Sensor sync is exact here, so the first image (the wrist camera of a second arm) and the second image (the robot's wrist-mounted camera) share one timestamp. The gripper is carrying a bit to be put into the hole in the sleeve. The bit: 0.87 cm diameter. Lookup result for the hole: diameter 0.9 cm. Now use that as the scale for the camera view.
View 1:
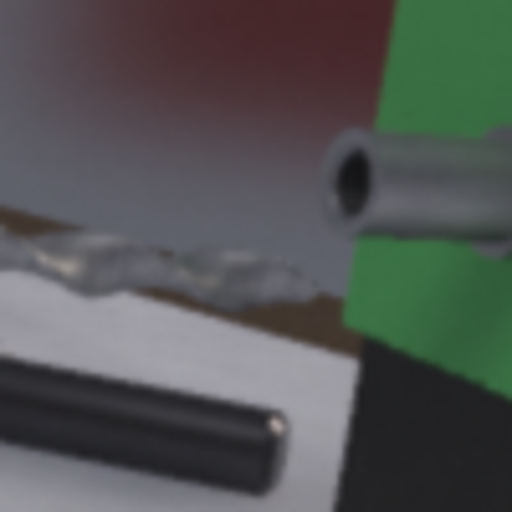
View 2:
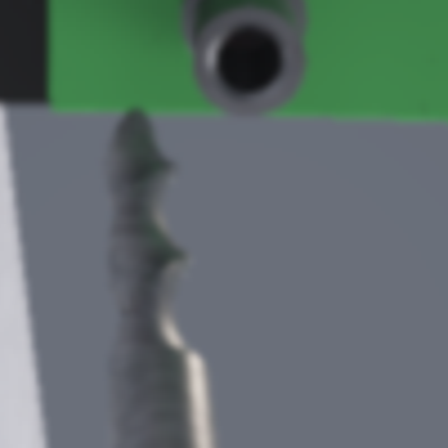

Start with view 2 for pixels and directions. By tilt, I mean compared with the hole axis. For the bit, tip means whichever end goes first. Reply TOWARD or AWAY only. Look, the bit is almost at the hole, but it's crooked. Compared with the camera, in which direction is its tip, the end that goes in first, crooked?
TOWARD
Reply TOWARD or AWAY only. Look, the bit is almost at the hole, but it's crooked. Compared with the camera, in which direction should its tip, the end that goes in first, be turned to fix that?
AWAY
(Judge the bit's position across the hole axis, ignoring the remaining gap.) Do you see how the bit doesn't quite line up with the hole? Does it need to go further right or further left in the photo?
It needs to go further right.
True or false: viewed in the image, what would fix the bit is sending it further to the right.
True
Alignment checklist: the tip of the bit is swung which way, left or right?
left
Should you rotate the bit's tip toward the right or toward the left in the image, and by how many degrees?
Toward the right, 5°
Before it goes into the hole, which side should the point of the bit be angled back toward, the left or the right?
It should be angled back toward the right.
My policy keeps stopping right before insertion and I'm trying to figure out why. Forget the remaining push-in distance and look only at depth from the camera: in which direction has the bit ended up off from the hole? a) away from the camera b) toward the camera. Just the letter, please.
a
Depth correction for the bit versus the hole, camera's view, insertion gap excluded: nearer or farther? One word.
nearer
